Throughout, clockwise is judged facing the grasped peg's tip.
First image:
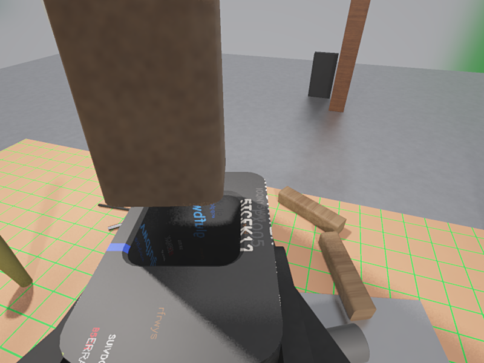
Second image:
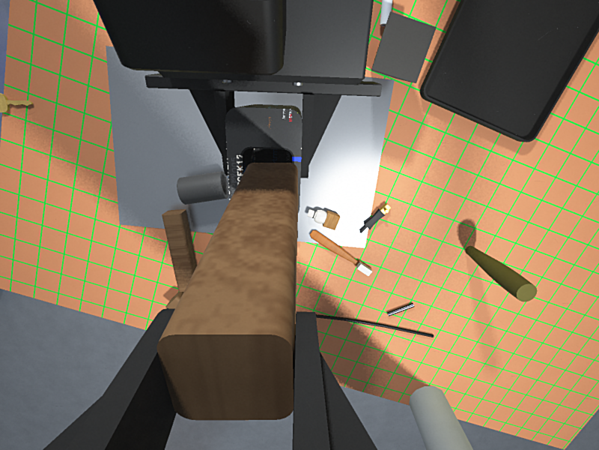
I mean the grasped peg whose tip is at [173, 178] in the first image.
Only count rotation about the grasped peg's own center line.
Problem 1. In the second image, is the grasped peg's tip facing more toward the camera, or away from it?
away
